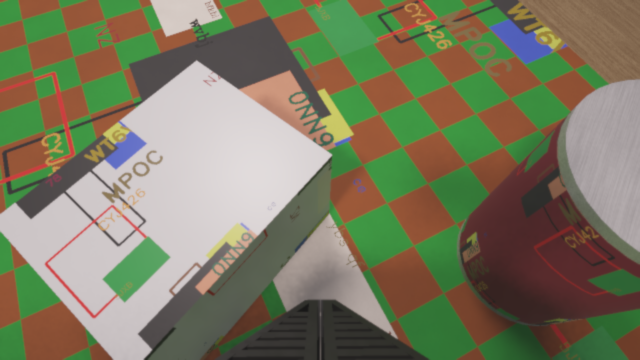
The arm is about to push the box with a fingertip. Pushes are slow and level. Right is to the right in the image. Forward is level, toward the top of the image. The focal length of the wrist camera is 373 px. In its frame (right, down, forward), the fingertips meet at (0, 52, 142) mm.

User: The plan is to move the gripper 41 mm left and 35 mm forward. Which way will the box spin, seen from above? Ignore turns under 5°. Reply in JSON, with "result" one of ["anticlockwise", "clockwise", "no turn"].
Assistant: {"result": "no turn"}

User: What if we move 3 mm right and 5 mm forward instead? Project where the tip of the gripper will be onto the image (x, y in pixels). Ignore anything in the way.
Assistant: (327, 303)

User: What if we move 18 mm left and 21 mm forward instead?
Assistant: (275, 263)

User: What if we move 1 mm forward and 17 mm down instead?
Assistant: (320, 319)

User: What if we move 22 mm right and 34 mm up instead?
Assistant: (394, 304)

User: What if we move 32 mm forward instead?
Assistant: (320, 236)

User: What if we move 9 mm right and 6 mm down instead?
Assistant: (342, 319)

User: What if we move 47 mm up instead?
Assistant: (320, 296)

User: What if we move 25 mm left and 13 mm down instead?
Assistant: (260, 321)
